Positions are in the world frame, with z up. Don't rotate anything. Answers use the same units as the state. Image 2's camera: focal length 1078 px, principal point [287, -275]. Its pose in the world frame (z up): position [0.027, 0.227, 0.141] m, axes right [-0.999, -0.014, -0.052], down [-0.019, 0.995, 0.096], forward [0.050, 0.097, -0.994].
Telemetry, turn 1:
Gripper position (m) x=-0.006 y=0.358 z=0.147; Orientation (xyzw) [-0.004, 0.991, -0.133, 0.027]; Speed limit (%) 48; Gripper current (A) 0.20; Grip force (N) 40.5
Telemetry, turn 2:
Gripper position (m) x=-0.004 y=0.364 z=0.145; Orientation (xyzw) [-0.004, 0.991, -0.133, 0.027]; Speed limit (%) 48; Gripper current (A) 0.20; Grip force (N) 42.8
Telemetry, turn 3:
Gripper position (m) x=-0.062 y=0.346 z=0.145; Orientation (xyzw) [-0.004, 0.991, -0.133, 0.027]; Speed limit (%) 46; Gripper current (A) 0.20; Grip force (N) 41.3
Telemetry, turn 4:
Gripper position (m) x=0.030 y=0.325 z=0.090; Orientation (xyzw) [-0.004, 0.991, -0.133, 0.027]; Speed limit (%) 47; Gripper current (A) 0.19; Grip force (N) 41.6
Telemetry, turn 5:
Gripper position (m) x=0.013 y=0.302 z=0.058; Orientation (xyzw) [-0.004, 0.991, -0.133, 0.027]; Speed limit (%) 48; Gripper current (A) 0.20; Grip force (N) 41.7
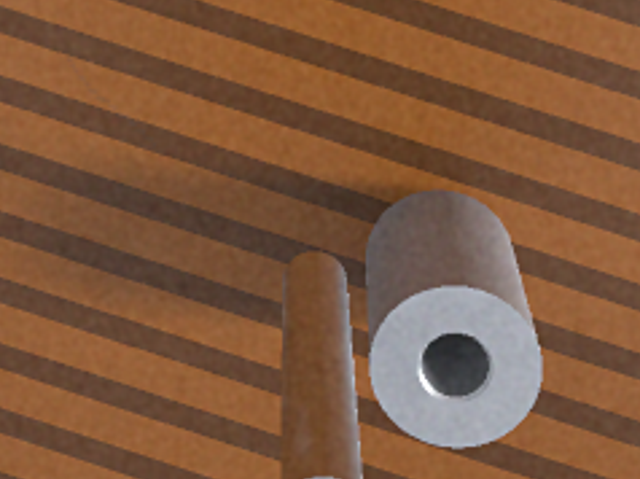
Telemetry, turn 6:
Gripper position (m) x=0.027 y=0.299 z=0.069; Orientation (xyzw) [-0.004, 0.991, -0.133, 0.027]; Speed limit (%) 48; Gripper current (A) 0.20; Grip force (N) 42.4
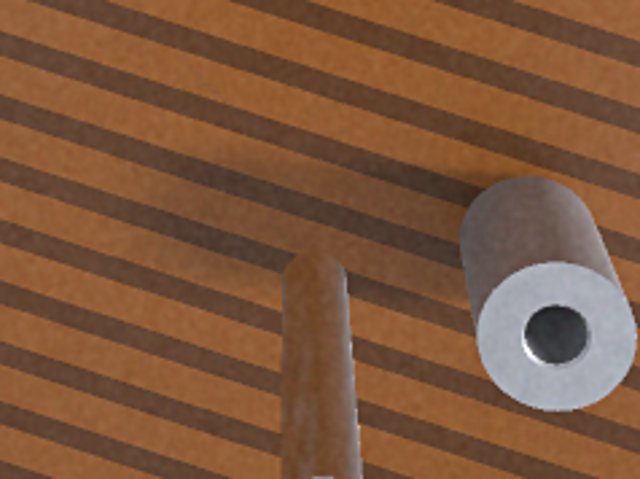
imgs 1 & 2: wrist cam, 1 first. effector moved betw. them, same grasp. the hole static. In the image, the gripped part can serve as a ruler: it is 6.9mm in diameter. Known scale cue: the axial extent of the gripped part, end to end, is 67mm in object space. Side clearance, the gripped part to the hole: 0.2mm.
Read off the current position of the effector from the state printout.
x=0.027 y=0.299 z=0.069
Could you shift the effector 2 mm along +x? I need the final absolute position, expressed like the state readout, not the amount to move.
x=0.029 y=0.299 z=0.069
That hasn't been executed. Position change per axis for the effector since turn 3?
x=0.089 y=-0.047 z=-0.076
